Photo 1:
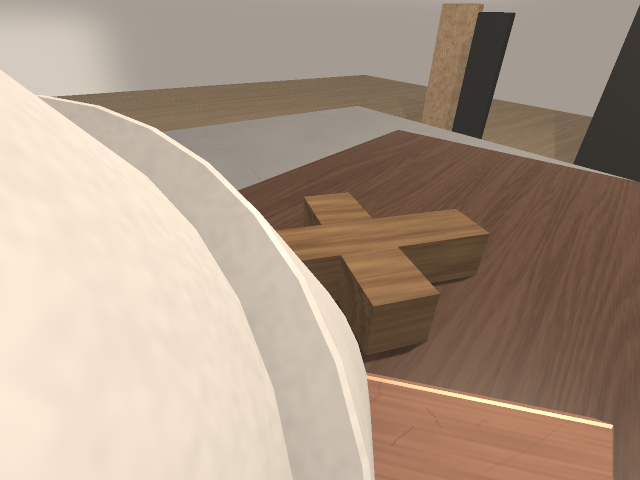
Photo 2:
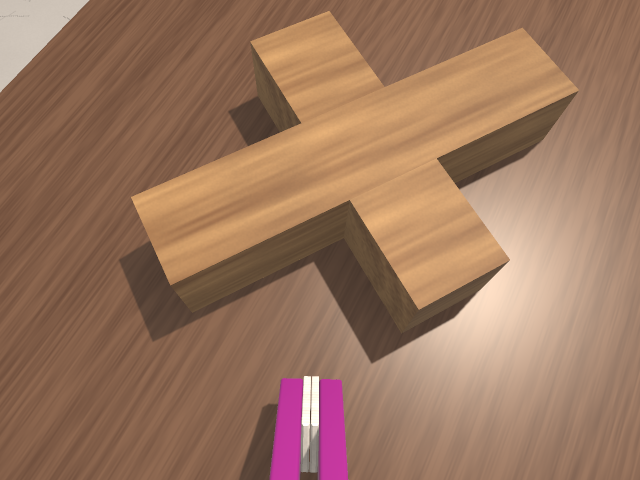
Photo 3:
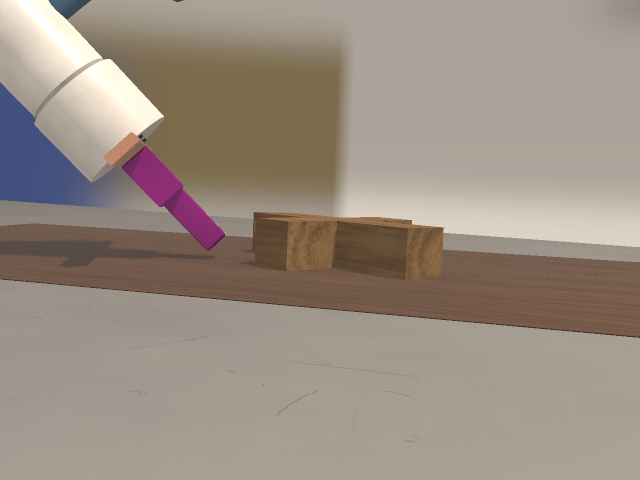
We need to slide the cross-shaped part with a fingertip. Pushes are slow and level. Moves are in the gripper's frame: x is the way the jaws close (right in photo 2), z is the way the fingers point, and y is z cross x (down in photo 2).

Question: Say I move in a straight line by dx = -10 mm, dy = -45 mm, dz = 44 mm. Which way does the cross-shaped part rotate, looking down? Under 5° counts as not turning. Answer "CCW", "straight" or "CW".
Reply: CW
